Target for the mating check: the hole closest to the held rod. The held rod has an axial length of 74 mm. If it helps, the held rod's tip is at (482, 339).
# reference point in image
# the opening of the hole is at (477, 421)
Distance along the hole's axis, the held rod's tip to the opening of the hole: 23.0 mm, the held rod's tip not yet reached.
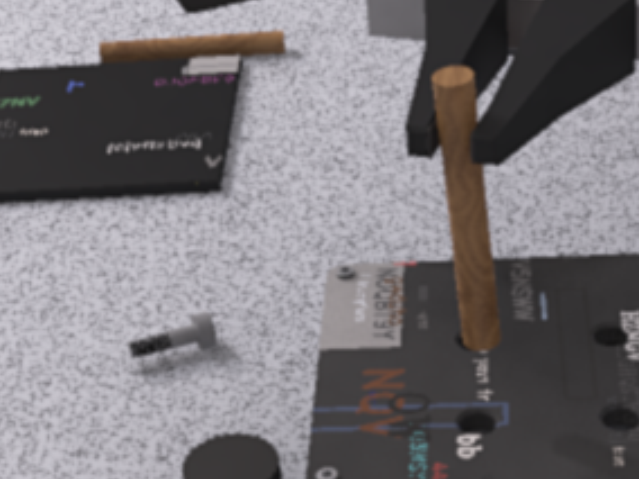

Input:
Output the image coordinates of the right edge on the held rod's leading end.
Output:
(500, 337)
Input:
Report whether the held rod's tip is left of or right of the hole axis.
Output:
right
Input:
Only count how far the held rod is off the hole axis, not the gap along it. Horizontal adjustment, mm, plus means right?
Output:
-2.0 mm
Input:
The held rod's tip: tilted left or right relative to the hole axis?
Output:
right
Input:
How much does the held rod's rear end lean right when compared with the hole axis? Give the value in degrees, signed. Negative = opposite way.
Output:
-3
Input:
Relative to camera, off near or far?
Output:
Far
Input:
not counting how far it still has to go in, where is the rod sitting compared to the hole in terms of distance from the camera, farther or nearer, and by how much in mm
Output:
farther, 3.3 mm
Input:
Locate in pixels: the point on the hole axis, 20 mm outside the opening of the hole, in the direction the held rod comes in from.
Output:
(474, 357)
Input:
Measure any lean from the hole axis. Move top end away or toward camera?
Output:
away
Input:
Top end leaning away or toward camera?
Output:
toward
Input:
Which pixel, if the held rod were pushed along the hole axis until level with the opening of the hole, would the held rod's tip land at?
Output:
(485, 413)
